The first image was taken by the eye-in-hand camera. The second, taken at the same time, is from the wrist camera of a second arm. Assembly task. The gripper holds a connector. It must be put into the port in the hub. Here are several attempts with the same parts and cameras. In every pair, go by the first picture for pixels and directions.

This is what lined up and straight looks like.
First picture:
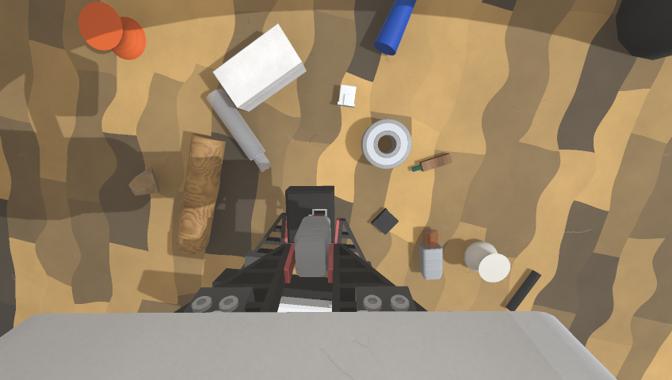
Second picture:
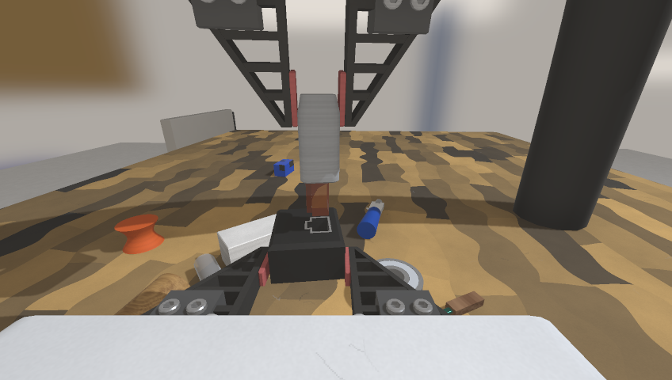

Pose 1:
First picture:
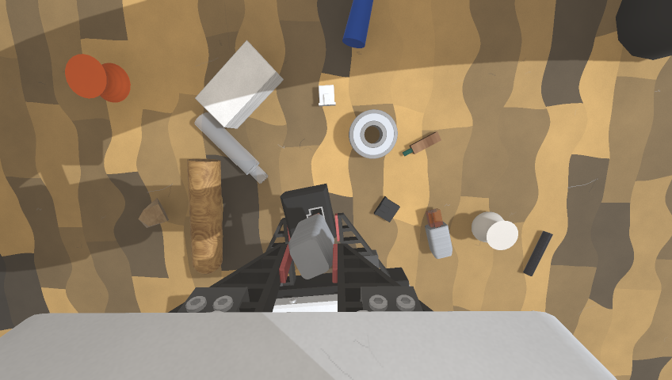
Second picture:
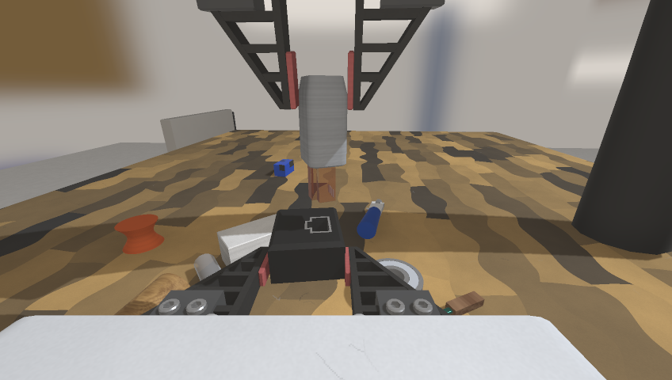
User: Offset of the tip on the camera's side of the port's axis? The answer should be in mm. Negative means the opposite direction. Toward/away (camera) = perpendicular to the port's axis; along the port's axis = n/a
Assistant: 1.0
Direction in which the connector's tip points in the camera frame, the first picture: [0.01, -0.19, 0.98]
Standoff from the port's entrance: 12.6 mm

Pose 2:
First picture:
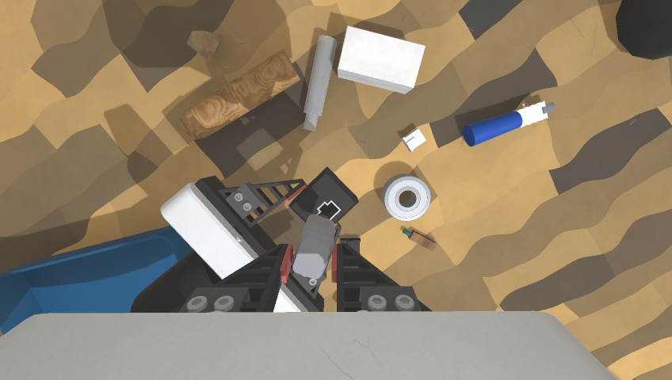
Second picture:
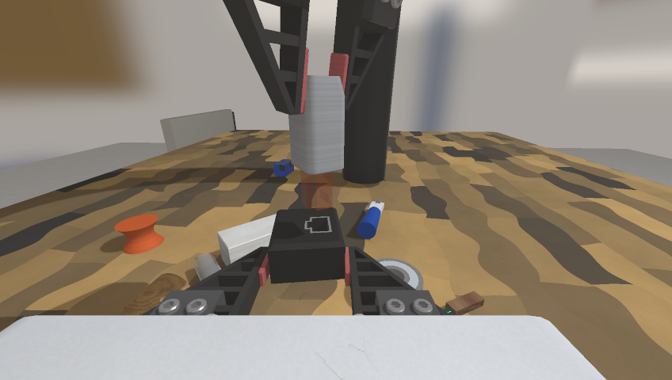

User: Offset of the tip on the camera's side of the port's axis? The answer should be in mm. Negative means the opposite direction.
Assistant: -3.9
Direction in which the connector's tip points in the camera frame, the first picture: [0.01, -0.19, 0.98]
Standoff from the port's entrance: 12.2 mm

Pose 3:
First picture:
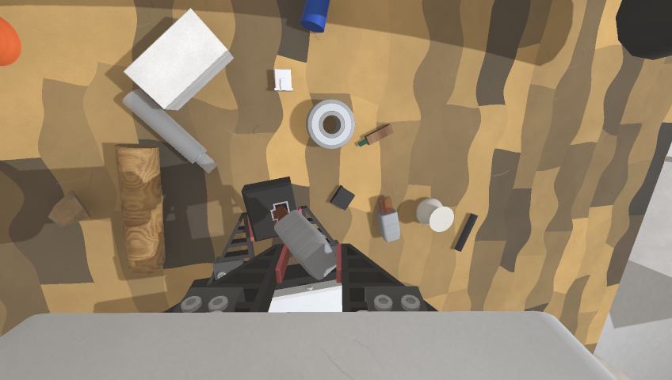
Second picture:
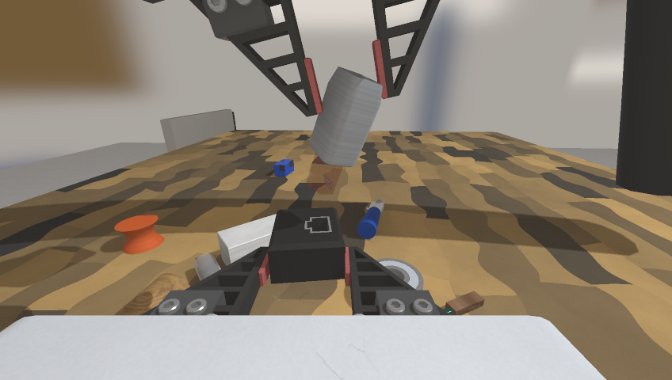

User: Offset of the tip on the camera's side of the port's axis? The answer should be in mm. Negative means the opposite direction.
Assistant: 4.2
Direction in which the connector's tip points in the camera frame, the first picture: [-0.53, -0.34, 0.78]
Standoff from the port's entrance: 15.6 mm

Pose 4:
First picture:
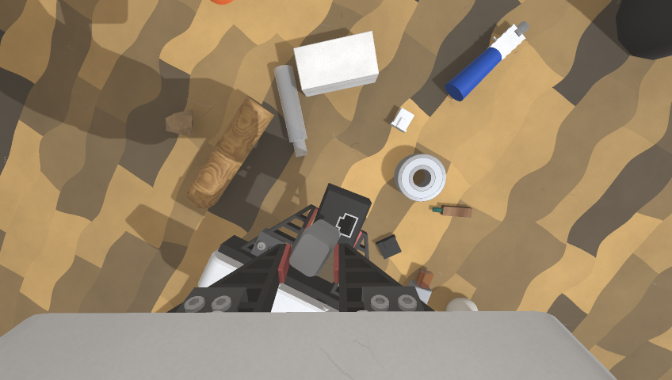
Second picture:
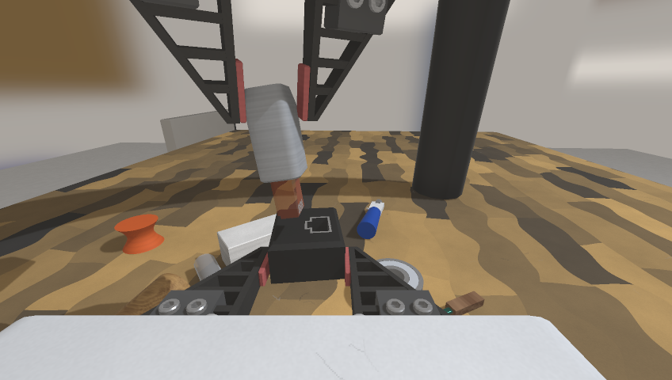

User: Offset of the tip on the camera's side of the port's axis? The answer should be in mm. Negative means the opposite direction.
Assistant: -3.2
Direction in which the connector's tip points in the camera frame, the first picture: [0.12, -0.02, 0.99]
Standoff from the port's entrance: 9.3 mm
